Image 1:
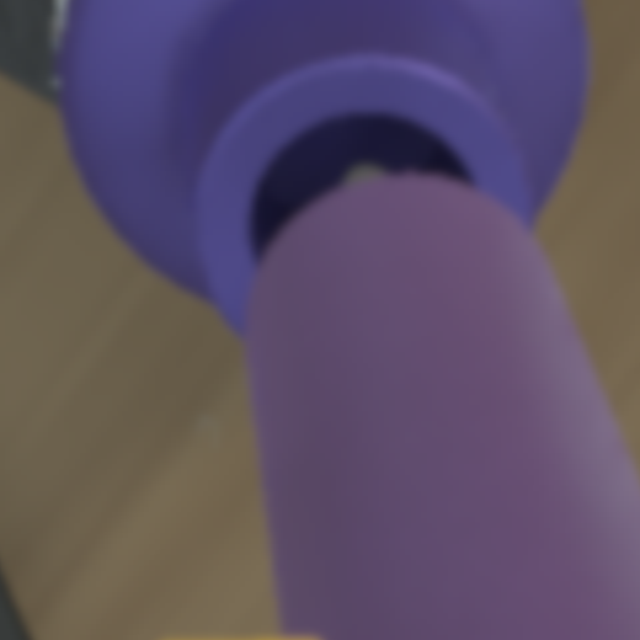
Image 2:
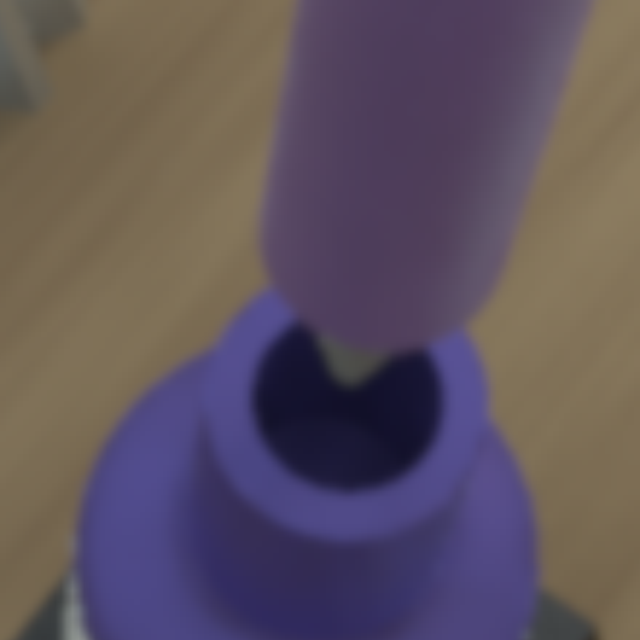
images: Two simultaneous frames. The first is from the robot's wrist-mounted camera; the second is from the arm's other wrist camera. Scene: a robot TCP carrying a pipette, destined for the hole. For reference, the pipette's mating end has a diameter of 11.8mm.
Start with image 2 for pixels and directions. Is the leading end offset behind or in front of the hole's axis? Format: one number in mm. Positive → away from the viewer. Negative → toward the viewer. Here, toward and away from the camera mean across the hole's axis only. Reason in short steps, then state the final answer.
Image 2: leading end at (349, 366), hole at (348, 398)
Image 1: leading end at (365, 187), hole at (365, 224)
Let g be the gap along the axis, d the offset away from image 2's camera, and s the offset to the right in image 2
s ≈ -0.4 mm
In image 2 it looks 2.1 mm out along the axis: 0.34 g + 0.94 d = 2.1
In image 1 it looks -2.0 mm out along the axis: 0.31 g - 0.86 d + 0.4 s = -2.0
Solving: g = 0.1 mm, d = 2.2 mm
So: 2.2
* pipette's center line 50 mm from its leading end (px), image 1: (460, 540)
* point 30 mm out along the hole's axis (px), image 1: (415, 416)
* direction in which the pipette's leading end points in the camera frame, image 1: [-0.14, -0.19, 0.97]
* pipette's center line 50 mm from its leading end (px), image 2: (430, 50)
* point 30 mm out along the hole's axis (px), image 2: (392, 227)
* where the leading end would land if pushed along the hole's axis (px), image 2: (349, 367)
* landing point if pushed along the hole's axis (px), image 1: (365, 186)
